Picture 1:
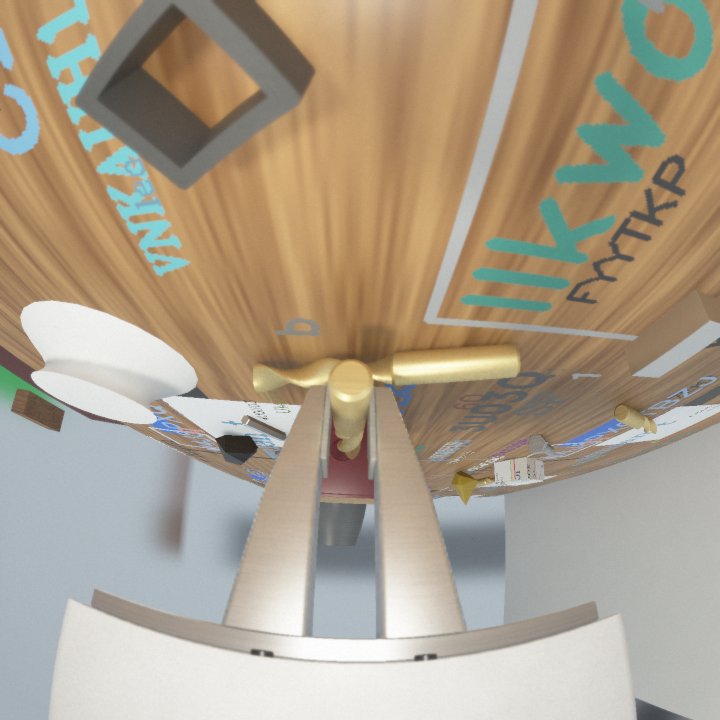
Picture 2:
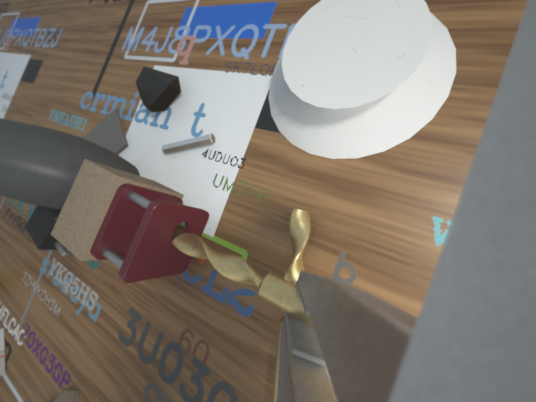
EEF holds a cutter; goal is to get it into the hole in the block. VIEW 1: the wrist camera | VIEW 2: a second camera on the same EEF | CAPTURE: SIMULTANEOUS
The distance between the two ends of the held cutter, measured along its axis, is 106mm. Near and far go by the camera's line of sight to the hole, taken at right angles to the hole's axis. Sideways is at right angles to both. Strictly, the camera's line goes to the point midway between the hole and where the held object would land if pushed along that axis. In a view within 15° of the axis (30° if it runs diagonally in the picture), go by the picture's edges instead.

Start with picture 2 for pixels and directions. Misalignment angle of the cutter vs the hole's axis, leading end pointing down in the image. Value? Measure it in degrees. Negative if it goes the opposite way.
2
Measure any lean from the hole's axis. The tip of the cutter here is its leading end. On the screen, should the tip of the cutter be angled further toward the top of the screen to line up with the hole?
Yes
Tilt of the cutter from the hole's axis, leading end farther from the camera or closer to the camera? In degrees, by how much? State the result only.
2 degrees farther
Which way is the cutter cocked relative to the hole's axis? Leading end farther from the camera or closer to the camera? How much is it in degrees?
2 degrees farther
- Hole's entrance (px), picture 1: (342, 449)
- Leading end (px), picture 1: (348, 449)
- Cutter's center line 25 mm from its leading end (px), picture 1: (348, 440)
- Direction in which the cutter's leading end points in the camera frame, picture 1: [-0.04, 0.43, 0.90]
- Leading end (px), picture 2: (180, 238)
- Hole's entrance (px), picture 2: (181, 232)
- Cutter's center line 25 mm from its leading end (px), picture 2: (212, 255)
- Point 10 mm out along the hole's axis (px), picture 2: (193, 239)
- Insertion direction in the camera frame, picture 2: [-0.85, -0.35, 0.39]
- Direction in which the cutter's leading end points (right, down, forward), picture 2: [-0.86, -0.31, 0.41]
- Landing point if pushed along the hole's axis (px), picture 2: (179, 237)
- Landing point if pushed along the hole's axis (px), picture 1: (348, 449)
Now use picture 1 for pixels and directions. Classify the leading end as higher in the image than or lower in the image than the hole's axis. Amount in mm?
0.2 mm lower
